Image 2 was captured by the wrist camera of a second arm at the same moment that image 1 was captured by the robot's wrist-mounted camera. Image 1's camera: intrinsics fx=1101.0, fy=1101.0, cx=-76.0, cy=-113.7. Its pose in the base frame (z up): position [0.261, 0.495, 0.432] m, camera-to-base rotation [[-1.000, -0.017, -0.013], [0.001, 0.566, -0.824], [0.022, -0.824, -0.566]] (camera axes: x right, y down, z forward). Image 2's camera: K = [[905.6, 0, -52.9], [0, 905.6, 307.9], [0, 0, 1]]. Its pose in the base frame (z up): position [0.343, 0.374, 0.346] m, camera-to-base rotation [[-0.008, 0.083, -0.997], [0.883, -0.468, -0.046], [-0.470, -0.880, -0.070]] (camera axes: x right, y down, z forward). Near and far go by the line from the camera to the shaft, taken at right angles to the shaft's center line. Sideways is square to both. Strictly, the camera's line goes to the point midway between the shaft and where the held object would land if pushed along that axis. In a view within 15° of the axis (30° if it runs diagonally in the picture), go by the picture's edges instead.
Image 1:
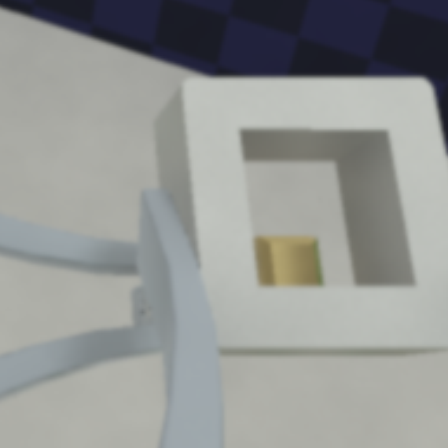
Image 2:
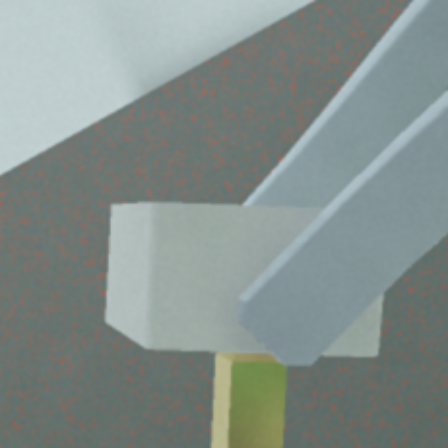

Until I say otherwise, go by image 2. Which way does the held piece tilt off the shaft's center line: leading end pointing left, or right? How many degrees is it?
Left, 1°
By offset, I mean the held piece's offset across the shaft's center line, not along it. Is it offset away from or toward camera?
Toward
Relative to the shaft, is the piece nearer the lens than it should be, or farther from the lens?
Nearer
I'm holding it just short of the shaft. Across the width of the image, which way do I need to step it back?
To the right.
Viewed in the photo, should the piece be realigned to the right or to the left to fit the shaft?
Right
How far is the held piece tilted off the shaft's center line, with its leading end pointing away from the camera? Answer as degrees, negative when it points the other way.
1
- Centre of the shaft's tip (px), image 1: (294, 265)
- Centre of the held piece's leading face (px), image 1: (278, 229)
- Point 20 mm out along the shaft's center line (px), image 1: (350, 242)
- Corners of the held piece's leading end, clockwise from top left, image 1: (152, 114), (373, 115), (416, 355), (173, 355)
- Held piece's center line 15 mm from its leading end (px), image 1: (314, 210)
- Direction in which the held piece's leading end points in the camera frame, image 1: [0.00, 0.43, 0.90]
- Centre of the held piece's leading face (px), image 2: (227, 337)
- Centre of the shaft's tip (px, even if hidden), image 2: (250, 350)
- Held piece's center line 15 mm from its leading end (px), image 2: (234, 233)
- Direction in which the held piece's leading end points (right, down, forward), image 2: [-0.03, 0.99, 0.10]
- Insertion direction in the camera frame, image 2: [-0.02, 1.00, 0.08]
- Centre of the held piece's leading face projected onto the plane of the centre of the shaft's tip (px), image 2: (226, 351)
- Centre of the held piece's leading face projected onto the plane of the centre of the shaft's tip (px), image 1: (273, 232)
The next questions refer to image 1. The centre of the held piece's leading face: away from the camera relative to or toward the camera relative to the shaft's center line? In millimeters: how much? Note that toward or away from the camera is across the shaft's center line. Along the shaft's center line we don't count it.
0 mm
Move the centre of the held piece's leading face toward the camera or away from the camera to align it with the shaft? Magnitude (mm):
0 mm
